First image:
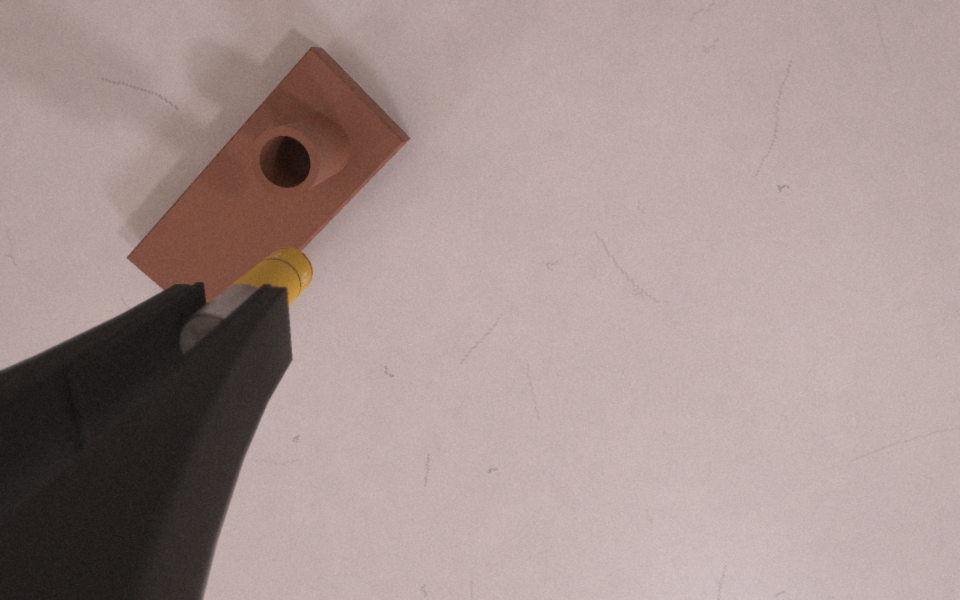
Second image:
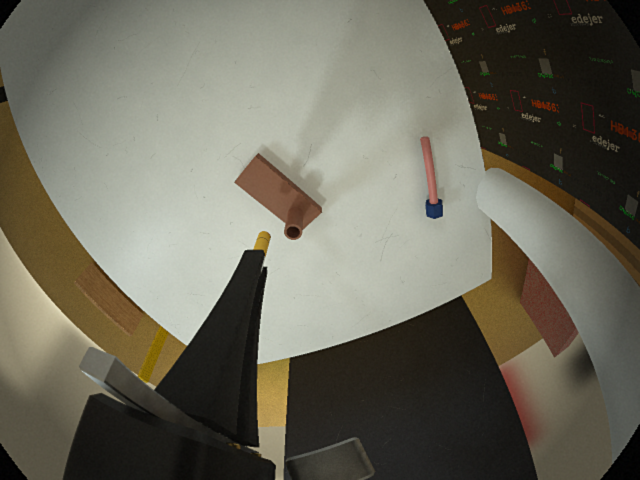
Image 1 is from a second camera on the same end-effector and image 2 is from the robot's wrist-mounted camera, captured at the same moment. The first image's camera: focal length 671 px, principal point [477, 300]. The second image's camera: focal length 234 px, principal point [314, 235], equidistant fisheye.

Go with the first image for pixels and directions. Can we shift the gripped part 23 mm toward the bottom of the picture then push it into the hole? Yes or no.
No. That move goes the wrong way. Shift the gripped part 23 mm toward the top of the picture. Then guide it straight in.

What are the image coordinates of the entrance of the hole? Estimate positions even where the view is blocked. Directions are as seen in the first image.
[284, 162]

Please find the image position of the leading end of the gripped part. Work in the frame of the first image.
[290, 269]

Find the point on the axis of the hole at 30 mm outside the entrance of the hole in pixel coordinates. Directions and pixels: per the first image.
[233, 182]

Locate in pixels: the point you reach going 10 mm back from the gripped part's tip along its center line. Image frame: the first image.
[276, 282]

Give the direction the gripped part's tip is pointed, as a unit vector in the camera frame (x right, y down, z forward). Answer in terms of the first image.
[0.03, -0.32, 0.95]

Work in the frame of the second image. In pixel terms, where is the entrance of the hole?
[293, 232]

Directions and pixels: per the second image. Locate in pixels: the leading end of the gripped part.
[264, 236]

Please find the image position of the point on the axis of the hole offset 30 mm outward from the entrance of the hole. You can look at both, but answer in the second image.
[290, 254]

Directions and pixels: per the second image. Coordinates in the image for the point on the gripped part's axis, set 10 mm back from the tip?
[262, 243]

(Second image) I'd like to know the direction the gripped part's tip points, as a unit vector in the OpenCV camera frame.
[-0.01, -0.53, 0.85]

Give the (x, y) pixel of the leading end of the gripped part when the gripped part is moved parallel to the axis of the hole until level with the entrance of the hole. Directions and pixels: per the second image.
[265, 233]

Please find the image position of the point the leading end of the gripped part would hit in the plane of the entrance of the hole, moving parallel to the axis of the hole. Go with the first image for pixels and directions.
[295, 264]
